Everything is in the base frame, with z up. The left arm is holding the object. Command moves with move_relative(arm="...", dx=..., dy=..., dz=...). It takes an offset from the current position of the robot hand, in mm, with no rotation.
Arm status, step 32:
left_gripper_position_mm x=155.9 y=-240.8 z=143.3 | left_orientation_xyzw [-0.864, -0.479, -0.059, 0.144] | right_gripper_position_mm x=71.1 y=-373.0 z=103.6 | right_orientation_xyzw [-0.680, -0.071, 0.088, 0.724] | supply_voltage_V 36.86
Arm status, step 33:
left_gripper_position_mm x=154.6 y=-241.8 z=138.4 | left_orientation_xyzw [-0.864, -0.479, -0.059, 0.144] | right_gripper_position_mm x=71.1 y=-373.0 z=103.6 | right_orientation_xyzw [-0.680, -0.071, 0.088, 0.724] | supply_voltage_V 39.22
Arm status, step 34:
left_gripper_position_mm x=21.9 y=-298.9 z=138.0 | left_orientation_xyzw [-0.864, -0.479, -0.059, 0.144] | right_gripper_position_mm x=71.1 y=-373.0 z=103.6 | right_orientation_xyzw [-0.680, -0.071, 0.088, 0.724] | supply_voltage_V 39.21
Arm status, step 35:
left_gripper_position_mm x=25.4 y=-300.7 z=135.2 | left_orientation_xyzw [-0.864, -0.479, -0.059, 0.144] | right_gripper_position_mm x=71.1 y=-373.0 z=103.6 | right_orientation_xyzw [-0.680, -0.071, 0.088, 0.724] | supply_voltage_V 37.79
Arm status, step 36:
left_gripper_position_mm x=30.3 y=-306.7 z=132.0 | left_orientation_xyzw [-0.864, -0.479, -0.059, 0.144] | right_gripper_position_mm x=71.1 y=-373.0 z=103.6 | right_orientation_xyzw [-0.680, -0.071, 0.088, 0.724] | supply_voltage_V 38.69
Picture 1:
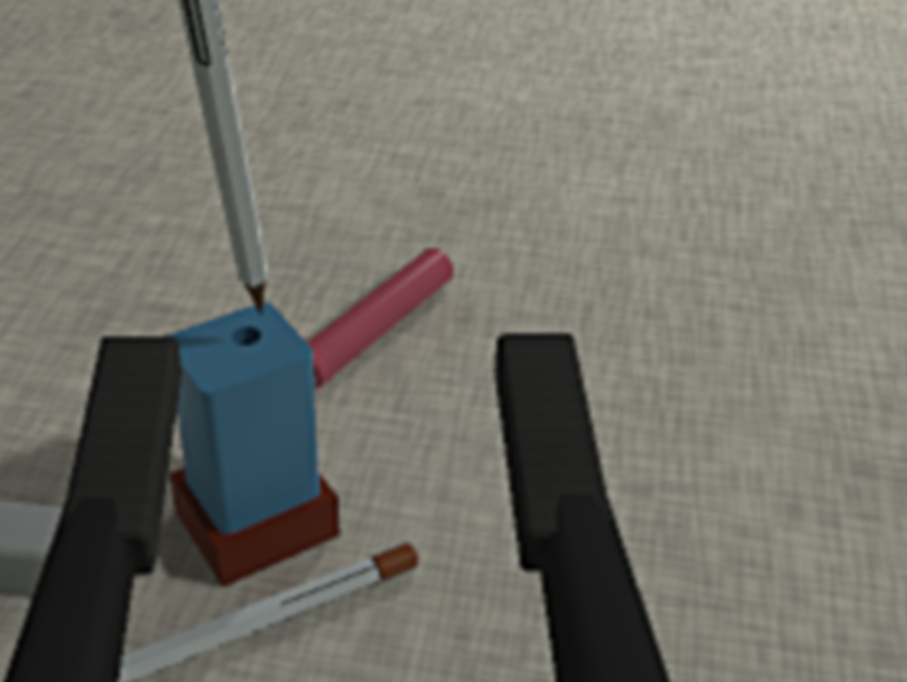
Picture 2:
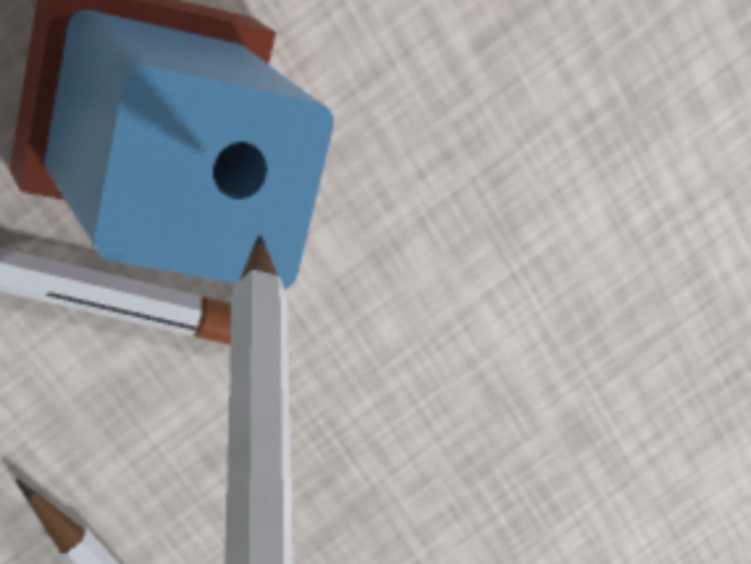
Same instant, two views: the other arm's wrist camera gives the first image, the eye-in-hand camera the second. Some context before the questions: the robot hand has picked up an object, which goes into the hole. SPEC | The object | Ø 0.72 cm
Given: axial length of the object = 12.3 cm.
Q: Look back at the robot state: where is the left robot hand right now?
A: x=30.3 y=-306.7 z=132.0

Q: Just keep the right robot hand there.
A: move_relative(arm="right", dx=0.0, dy=0.0, dz=0.0)
